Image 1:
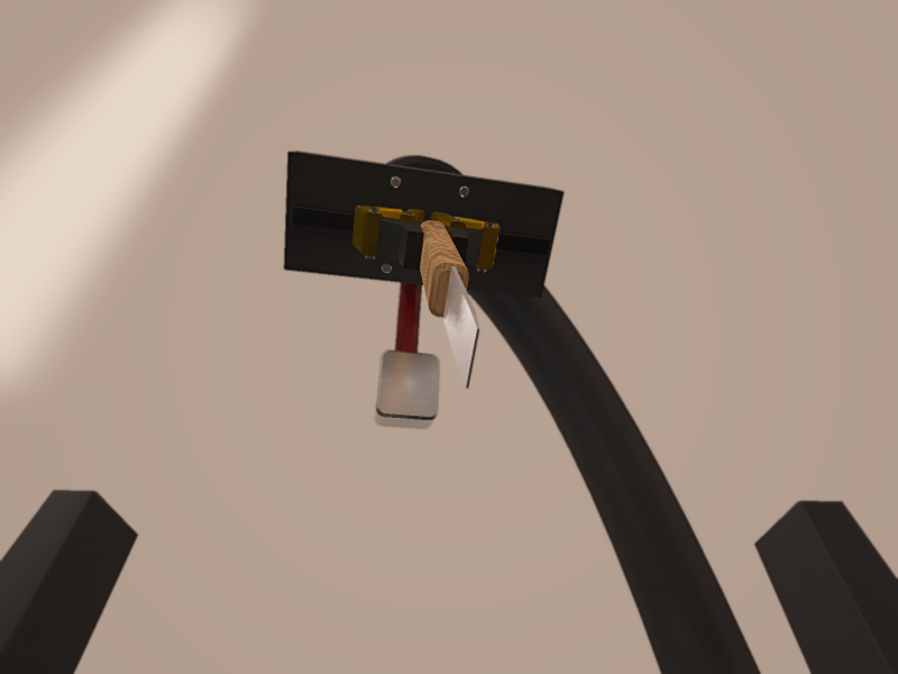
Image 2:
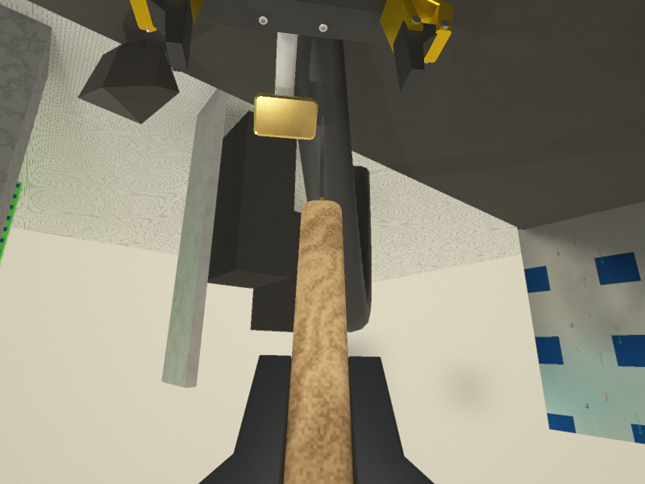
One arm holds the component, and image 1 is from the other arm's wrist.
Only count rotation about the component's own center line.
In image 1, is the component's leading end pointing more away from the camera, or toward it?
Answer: toward
